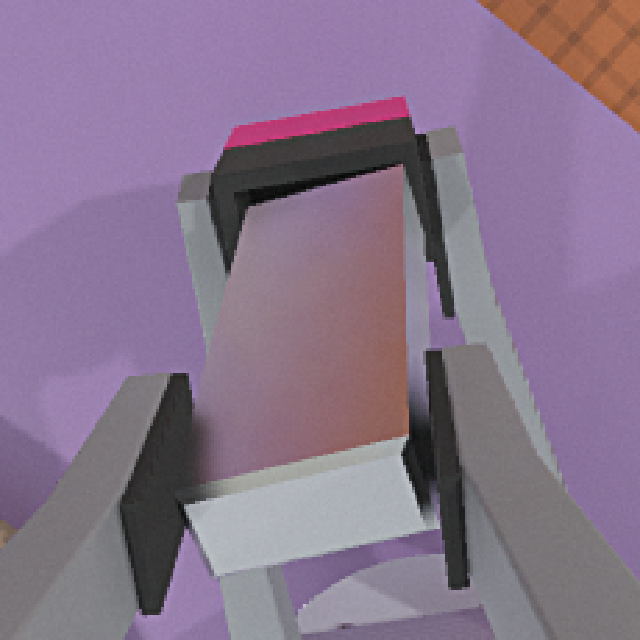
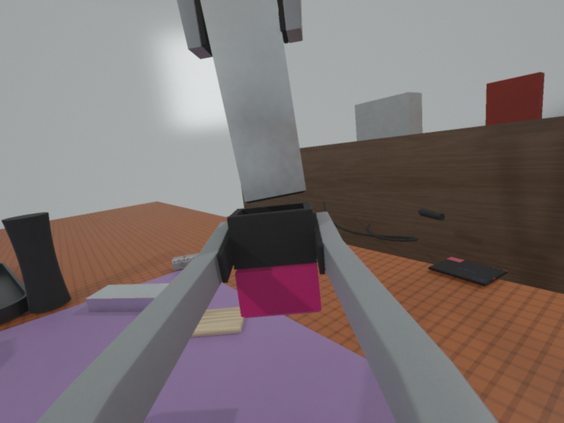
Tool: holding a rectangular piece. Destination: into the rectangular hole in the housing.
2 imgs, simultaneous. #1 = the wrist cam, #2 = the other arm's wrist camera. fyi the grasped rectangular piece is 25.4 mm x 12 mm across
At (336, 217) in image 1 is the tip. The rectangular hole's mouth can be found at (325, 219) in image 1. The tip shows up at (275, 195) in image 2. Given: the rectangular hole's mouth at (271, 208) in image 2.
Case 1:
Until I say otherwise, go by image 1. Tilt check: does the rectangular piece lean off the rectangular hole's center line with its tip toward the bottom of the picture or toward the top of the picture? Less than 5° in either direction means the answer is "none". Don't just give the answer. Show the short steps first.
Tip at (336, 217)
50 mm back along its center line: (319, 380)
If it were straight, that would be at (333, 327)
The difference has a component of 54.9 px toward the bottom of the picture
At about 7.71 px/mm, that's 54.9 / 7.71 = 7.1 mm
Its rear end leans asin(7.1 / 50) = 8° that way, so its tip points toward the top of the picture
Answer: up
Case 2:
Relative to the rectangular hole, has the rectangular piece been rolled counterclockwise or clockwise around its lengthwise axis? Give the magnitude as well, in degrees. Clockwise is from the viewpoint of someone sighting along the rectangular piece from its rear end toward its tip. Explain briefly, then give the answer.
Across its tip, its midline runs from (268, 236) to (406, 198)
Matched to the rectangular hole, that would run from (265, 228) to (407, 206)
So it's rolled about 7° counterclockwise
Answer: 7° counterclockwise
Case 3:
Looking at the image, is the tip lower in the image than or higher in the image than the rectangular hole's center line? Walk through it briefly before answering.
Tip at (336, 217), rectangular hole at (325, 219)
Gap along the axis ≈ 5.4 mm
Pushed straight in, it lands at (336, 208)
Its miss has a component of 11.1 px toward the top of the picture
Scale that way ≈ 5.97 px/mm
Offset = 11.1 / 5.97 = 1.9 mm
Answer: higher
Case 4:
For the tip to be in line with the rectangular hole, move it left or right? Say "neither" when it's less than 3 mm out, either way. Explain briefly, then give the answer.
Tip at (336, 217), rectangular hole at (325, 219)
Gap along the axis ≈ 5.4 mm
Pushed straight in, it lands at (336, 208)
Its miss has a component of 11.7 px right
Scale that way ≈ 6.13 px/mm
Offset = 11.7 / 6.13 = 1.9 mm
Answer: neither
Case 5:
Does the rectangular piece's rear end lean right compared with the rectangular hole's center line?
no
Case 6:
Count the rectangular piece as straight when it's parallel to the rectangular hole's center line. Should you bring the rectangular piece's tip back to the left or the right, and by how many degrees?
The left, 2°
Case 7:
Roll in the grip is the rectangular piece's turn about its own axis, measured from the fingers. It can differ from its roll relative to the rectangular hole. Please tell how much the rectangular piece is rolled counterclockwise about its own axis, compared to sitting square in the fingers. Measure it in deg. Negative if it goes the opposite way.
+11
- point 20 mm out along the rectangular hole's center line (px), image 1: (322, 255)
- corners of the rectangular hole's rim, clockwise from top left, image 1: (233, 192), (401, 162), (415, 246), (251, 275)
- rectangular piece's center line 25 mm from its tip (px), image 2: (263, 135)
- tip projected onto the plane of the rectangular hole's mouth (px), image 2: (276, 207)
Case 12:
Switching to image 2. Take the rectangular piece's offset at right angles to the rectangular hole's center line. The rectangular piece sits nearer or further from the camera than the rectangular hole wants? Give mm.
Further, 1.3 mm.
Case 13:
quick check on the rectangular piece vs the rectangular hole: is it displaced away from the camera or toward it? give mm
away from the camera, 1.3 mm
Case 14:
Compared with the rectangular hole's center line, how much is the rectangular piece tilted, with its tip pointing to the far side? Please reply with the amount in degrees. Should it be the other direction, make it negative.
+7
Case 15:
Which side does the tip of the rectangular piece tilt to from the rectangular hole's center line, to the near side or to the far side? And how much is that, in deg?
7° to the far side
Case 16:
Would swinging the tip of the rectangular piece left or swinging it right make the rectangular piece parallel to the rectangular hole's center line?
left
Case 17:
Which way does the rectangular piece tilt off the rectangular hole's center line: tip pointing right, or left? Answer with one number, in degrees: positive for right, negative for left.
+4
